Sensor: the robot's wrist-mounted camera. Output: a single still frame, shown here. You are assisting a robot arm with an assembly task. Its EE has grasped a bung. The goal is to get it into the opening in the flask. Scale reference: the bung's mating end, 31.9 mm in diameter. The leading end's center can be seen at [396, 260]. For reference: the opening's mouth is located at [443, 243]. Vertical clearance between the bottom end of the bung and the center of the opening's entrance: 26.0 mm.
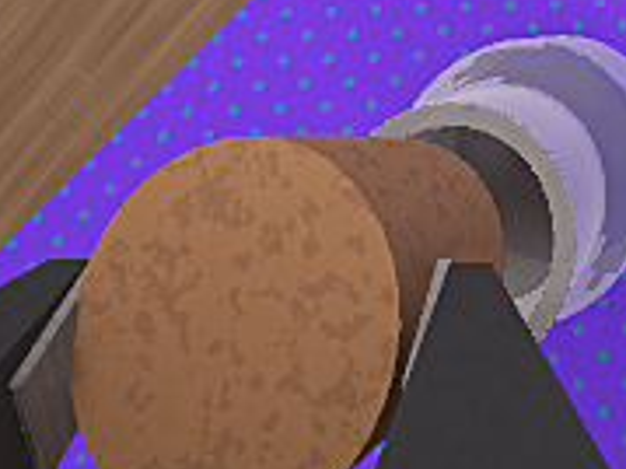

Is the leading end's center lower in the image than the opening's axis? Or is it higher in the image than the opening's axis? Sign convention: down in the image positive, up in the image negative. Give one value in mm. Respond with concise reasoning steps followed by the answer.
Leading end at [396, 260], opening at [443, 243]
Gap along the axis ≈ 26.0 mm
Pushed straight in, it lands at [444, 224]
Its miss has a component of 19.4 px up in the image
Scale that way ≈ 7.39 px/mm
Offset = 19.4 / 7.39 = 2.6 mm
Answer: -2.6

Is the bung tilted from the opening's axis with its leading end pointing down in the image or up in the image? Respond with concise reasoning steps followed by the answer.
Leading end at [396, 260]
30 mm back along its center line: [269, 311]
If it were straight, that would be at [315, 322]
The difference has a component of 9.6 px up in the image
At about 11.21 px/mm, that's 9.6 / 11.21 = 0.9 mm
Its tail end leans asin(0.9 / 30) = 2° that way, so its leading end points down in the image
Answer: down

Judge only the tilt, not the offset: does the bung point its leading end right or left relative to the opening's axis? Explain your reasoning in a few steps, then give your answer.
Leading end at [396, 260]
30 mm back along its center line: [269, 311]
If it were straight, that would be at [315, 322]
The difference has a component of 47.4 px left
At about 9.95 px/mm, that's 47.4 / 9.95 = 4.8 mm
Its tail end leans asin(4.8 / 30) = 9° that way, so its leading end points right
Answer: right
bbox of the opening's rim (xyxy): [333, 126, 553, 367]
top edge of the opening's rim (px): [450, 125]
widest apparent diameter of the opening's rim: 244 px
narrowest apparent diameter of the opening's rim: 217 px
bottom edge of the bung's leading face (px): [386, 389]
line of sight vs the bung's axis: 25°
